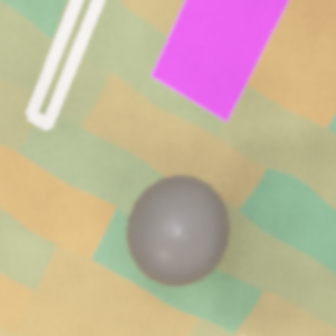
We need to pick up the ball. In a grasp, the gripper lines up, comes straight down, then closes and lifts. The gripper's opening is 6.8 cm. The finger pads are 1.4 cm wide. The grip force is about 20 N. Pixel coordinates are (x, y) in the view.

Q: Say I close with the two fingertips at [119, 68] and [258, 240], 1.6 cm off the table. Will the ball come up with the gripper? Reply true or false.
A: false
